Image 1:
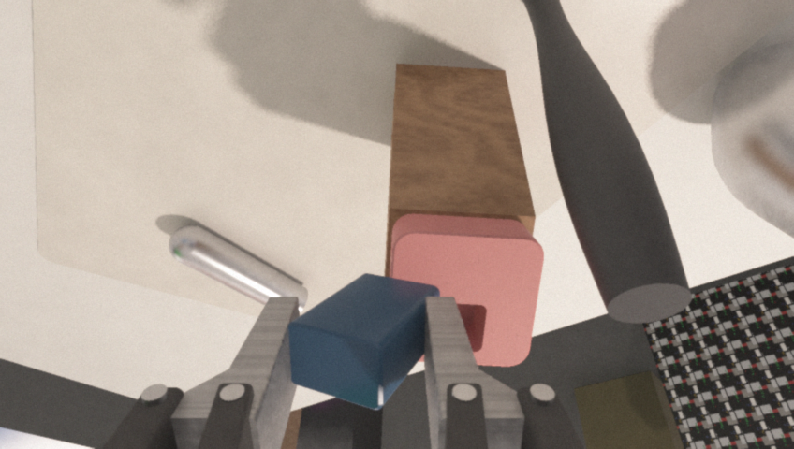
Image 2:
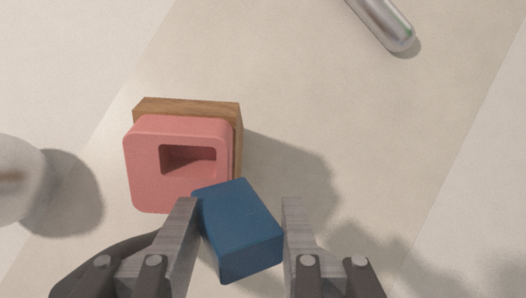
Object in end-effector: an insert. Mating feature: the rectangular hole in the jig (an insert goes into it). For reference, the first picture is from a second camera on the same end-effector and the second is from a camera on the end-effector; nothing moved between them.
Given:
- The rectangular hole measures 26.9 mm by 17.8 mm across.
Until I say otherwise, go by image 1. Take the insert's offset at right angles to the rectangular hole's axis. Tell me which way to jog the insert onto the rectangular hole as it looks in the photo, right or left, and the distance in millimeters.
Right, 13 millimeters

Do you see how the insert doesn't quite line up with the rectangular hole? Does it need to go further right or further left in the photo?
It needs to go further right.

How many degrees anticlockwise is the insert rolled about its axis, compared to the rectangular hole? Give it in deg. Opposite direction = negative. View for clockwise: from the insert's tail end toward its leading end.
4

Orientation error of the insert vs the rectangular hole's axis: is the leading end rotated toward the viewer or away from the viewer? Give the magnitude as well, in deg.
6° away

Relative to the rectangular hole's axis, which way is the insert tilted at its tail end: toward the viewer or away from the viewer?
toward

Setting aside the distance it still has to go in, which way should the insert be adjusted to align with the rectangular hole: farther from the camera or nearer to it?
Farther

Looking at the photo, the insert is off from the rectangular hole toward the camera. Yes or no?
Yes

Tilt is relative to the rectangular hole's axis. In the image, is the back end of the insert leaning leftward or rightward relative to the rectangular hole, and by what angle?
Leftward, 25°

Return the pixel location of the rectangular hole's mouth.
[444, 327]

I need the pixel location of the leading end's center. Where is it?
[399, 304]

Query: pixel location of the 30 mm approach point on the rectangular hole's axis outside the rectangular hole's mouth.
[456, 381]

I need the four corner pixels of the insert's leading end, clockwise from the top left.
[363, 273], [439, 287], [437, 337], [364, 320]

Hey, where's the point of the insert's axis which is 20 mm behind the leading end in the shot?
[369, 332]

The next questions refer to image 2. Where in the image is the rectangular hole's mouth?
[187, 161]

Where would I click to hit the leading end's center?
[219, 197]

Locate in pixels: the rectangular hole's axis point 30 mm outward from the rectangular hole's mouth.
[171, 202]

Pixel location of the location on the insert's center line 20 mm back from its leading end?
[235, 226]

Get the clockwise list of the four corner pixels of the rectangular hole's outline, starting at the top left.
[157, 143], [216, 147], [216, 179], [160, 176]

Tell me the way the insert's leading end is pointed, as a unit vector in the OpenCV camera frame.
[-0.43, -0.46, 0.78]

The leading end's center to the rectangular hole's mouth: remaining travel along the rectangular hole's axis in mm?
10 mm

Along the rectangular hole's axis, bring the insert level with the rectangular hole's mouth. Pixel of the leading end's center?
[222, 184]

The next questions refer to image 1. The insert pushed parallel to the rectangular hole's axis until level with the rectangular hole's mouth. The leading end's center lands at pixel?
[399, 291]
